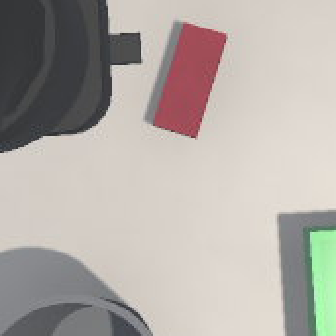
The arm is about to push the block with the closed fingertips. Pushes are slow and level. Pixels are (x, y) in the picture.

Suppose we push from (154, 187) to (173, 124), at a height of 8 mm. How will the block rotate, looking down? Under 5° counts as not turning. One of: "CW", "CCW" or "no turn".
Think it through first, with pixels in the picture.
In the picture, it goes mostly up.
The center of mass is at (190, 80).
The push's line passes through the center of mass.
Pushing up, through the center of mass, slides it with almost no turn.
Answer: no turn
